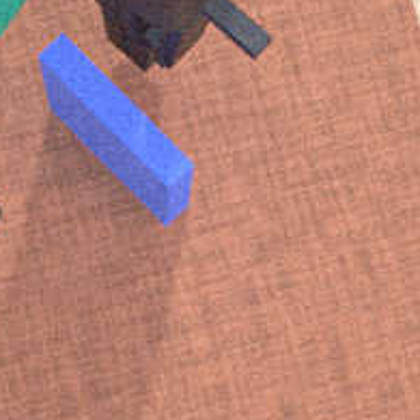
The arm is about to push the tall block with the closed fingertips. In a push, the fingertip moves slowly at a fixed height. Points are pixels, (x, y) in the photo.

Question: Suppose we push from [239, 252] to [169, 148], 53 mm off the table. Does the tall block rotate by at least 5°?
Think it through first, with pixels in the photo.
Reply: In the photo, it goes mostly up.
The center of mass is at [117, 135]. Projected to the push's height, it's at [116, 127].
The push's line passes right of the center of mass.
Pushing up, right of the center of mass, turns it counterclockwise.
Answer: Yes
